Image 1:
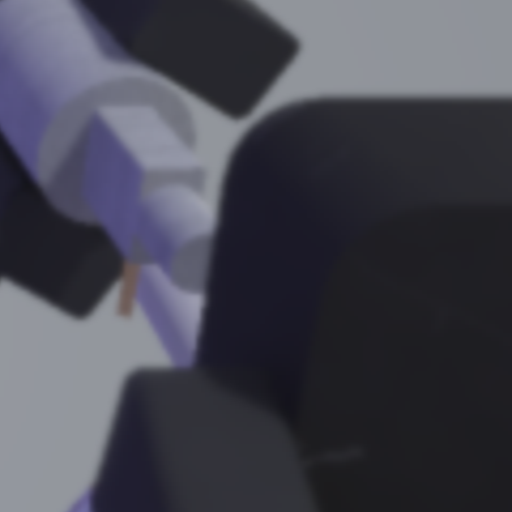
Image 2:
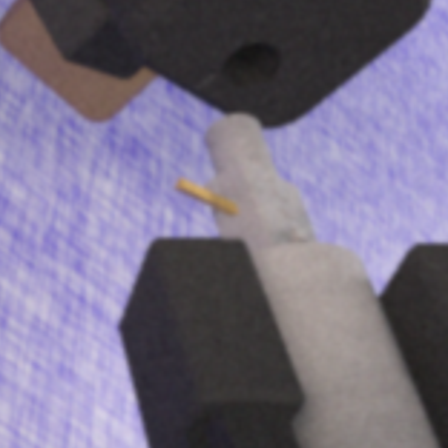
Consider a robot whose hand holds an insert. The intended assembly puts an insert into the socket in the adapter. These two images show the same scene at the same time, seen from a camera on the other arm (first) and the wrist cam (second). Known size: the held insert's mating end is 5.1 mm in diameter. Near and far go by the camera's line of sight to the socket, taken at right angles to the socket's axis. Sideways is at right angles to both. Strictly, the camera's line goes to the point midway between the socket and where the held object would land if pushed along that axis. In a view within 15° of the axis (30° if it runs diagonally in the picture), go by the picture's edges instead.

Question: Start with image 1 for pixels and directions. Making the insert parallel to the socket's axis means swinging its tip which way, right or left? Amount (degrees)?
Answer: 2 deg left

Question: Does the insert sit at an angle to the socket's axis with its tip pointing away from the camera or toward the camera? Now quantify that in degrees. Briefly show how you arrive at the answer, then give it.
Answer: Tip at (204, 263)
30 mm back along its center line: (67, 91)
If it were straight, that would be at (101, 117)
The difference has a component of 43.4 px toward the camera
At about 10.92 px/mm, that's 43.4 / 10.92 = 4.0 mm
Its back end leans asin(4.0 / 30) = 8° that way, so its tip points away from the camera
=> 8 deg away

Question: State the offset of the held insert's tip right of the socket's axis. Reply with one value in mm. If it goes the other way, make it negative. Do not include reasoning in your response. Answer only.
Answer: -5.0

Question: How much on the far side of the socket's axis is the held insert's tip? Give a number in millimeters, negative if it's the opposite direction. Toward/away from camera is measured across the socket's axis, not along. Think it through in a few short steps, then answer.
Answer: Tip at (204, 263), socket at (310, 268)
Gap along the axis ≈ 10.9 mm
Pushed straight in, it lands at (255, 336)
Its miss has a component of 24.9 px away from the camera
Scale that way ≈ 14.15 px/mm
Offset = 24.9 / 14.15 = 1.8 mm
=> 1.8

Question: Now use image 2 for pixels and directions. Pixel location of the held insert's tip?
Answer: (231, 131)

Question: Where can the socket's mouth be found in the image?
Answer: (251, 65)

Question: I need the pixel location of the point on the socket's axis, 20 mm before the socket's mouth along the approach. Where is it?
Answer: (318, 198)

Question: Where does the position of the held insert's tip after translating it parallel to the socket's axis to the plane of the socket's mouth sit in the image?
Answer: (201, 63)
